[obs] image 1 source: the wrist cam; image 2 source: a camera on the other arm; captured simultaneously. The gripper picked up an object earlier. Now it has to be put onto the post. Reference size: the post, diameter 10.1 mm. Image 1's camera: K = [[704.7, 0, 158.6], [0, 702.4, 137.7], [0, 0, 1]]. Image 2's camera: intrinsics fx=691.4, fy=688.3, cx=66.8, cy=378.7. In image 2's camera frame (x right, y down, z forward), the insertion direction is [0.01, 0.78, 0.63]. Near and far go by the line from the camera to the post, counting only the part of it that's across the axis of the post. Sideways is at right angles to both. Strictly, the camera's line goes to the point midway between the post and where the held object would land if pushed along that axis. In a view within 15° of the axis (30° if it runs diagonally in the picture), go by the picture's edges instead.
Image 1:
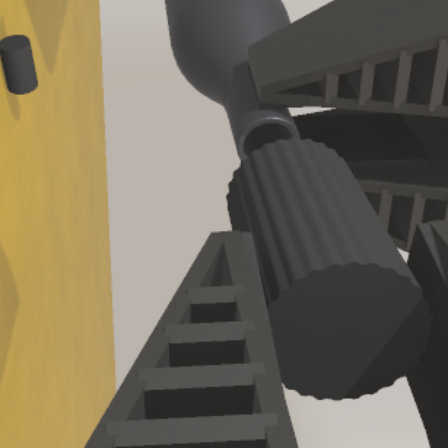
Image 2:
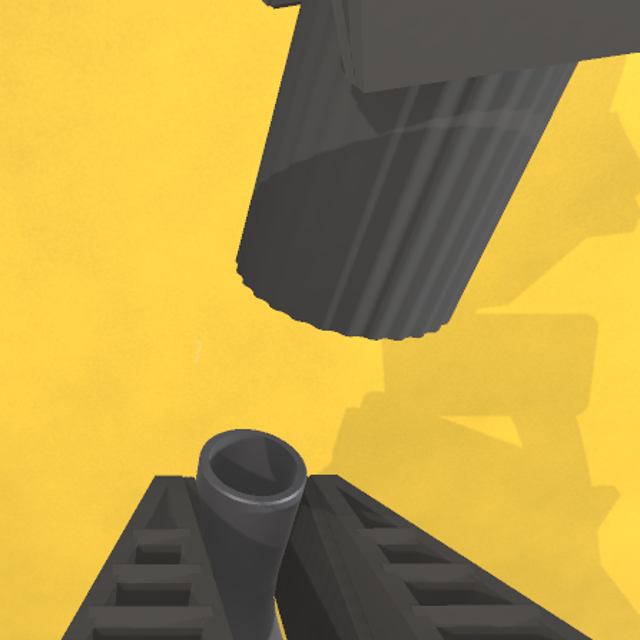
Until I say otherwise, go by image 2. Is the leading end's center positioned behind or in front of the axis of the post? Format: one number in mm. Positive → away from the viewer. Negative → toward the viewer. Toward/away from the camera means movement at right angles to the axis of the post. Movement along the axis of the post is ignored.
2.2
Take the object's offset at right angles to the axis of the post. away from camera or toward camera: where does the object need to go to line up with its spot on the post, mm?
toward camera, 2.2 mm
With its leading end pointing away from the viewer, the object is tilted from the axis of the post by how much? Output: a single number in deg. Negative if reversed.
-2.3
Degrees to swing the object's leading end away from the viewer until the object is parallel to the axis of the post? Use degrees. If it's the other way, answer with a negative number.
2.3
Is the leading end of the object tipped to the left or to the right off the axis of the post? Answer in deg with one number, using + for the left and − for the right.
4.1
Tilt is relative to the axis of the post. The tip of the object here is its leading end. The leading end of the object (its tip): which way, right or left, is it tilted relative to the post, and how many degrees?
Left, 4.1°
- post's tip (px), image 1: (269, 146)
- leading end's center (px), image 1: (290, 195)
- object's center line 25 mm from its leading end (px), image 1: (339, 320)
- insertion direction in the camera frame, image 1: [-0.04, -0.48, 0.87]
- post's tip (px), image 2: (252, 463)
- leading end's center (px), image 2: (340, 280)
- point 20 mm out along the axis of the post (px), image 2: (294, 282)
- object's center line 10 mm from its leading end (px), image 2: (386, 155)
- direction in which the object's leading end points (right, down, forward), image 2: [-0.07, 0.78, 0.62]
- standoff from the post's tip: 19.7 mm
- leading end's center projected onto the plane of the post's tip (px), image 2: (291, 457)
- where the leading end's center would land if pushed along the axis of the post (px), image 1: (264, 124)
